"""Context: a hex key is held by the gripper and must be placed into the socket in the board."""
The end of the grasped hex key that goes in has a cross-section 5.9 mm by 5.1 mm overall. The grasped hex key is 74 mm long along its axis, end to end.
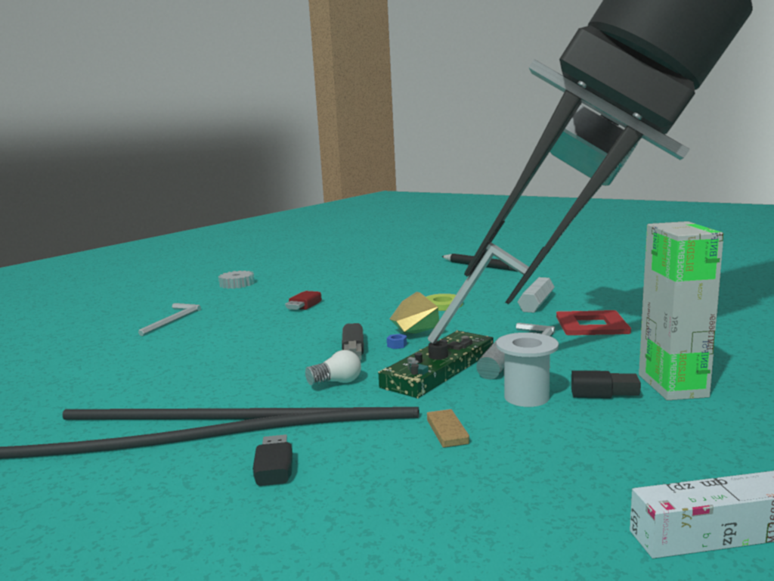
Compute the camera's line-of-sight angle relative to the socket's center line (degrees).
70°
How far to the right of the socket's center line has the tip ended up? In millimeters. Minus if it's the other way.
-4.1
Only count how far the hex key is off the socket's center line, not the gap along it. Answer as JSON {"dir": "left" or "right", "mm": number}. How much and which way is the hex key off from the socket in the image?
{"dir": "left", "mm": 4.1}
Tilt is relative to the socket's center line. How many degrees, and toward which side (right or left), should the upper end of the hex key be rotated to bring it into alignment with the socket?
34° to the left
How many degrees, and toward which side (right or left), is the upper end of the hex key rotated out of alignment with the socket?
34° to the right
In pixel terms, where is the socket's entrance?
[437, 344]
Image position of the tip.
[431, 341]
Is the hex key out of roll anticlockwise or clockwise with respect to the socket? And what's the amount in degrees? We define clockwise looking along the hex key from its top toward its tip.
Can't tell exactly from this view: somewhere between 26° clockwise and 24° anticlockwise. I'd look again from closer, or from another side.
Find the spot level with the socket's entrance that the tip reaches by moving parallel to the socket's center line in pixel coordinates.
[431, 343]
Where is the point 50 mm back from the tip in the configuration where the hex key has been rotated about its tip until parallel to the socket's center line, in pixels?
[428, 265]
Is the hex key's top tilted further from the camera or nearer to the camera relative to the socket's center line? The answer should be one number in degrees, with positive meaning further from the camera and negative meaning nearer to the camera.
0
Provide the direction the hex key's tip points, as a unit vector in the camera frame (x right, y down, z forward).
[-0.51, 0.82, 0.26]
